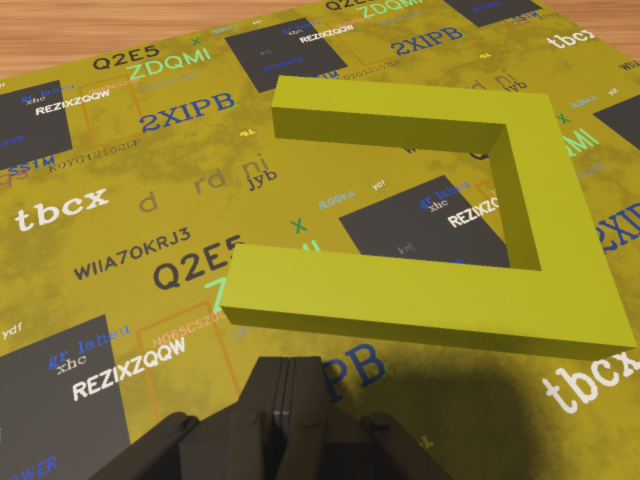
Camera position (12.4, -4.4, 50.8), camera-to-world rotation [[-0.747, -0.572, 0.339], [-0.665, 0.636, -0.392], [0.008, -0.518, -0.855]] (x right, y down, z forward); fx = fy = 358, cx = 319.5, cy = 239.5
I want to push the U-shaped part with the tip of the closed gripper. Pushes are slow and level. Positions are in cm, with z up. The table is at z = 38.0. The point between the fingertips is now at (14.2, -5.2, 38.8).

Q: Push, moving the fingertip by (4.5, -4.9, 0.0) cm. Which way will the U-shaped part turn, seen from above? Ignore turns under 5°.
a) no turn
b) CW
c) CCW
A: b
